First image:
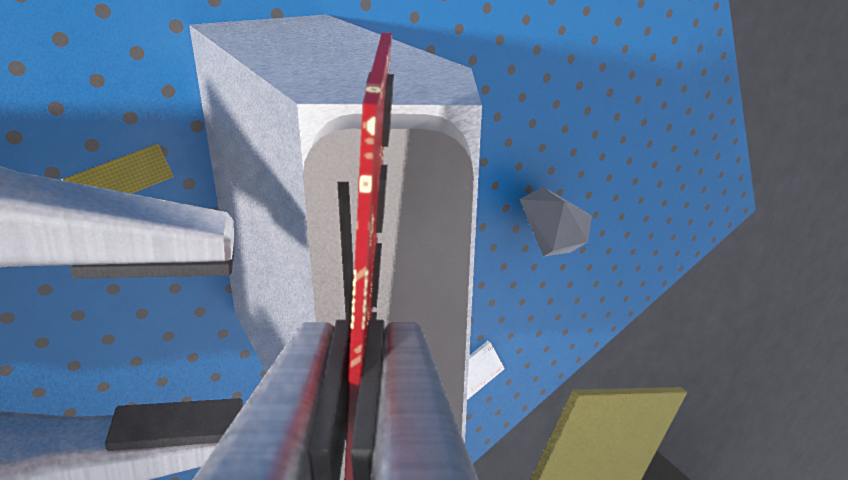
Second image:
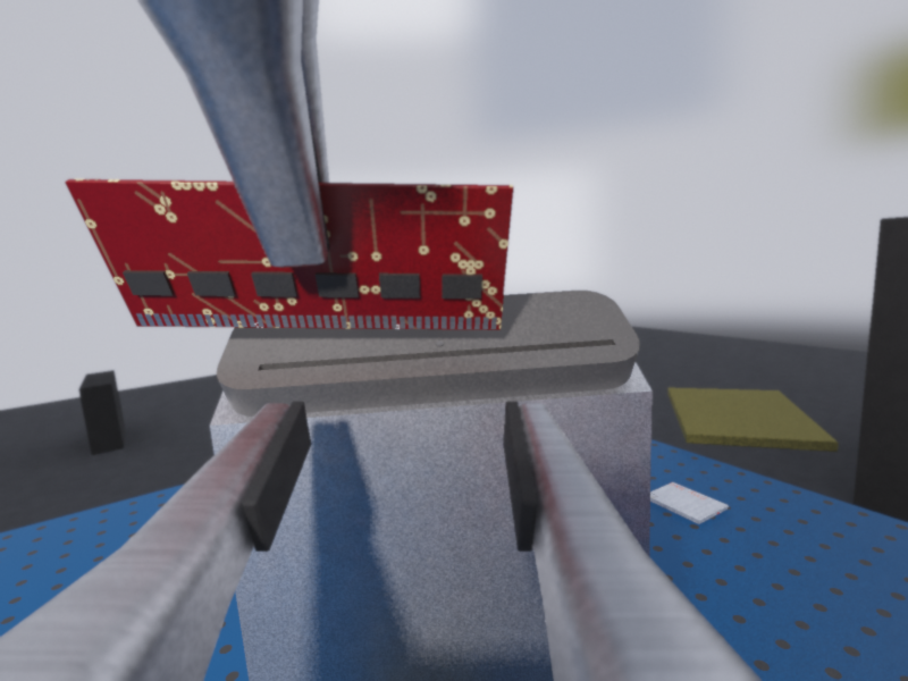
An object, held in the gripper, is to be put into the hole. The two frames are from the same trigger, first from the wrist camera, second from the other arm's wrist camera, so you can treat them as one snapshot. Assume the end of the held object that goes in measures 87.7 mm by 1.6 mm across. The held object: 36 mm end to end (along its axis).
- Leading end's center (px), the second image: (320, 326)
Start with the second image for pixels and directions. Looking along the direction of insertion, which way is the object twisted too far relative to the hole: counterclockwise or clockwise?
clockwise
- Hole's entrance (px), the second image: (440, 354)
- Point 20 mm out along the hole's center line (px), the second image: (437, 286)
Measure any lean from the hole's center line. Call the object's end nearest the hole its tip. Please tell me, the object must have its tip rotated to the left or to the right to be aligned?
To the right.
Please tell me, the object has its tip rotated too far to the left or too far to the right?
Too far to the left.
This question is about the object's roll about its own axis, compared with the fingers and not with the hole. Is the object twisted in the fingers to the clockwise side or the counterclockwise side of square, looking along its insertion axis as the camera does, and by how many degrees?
the clockwise side, 5.4 degrees
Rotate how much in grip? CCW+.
+5.4°
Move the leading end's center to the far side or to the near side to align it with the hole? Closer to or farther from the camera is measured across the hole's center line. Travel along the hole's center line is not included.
Near side
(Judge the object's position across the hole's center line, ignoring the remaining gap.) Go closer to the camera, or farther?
Closer.
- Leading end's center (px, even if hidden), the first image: (371, 272)
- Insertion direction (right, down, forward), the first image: [0.00, -0.47, 0.88]
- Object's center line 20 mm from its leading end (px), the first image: (362, 339)
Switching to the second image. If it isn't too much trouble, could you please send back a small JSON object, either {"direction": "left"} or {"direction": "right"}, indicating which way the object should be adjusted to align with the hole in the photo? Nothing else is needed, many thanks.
{"direction": "right"}
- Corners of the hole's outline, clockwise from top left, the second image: (266, 363), (606, 339), (609, 345), (264, 370)
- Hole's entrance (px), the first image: (353, 368)
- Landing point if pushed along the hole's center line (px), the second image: (325, 348)
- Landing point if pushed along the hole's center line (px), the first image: (374, 254)
